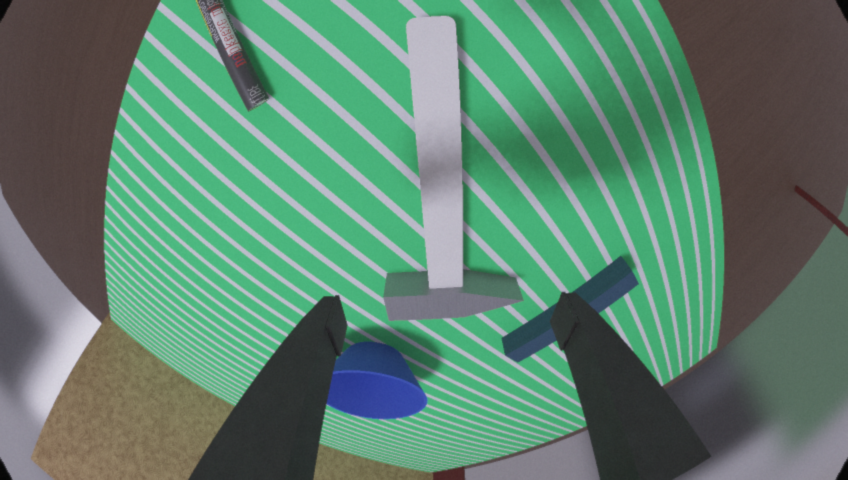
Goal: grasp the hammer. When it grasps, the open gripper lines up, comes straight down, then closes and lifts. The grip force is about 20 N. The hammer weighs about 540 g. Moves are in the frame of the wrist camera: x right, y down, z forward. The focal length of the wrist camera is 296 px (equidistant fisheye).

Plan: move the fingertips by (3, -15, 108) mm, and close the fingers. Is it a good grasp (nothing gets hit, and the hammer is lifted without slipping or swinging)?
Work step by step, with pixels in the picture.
Open fingertips: (386, 256) and (499, 256)
Their height above the table: 8 mm
Way in: clear.
The fingers overlap it by 13 mm from their tips.
Width at the pads: 25 mm
Once gripped, the pads press on it head-on.
Weight: about 540 g
Center of mass: (441, 284), 23 mm horizontally from the middle of where it's gripped
The pads can hold that.
Answer: Yes.

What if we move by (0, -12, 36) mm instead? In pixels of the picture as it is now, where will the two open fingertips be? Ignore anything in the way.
(362, 270) and (526, 268)

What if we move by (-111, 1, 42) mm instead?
(202, 284) and (315, 292)

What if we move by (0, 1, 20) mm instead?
(355, 301) and (537, 298)

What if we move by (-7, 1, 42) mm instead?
(351, 292) and (509, 291)
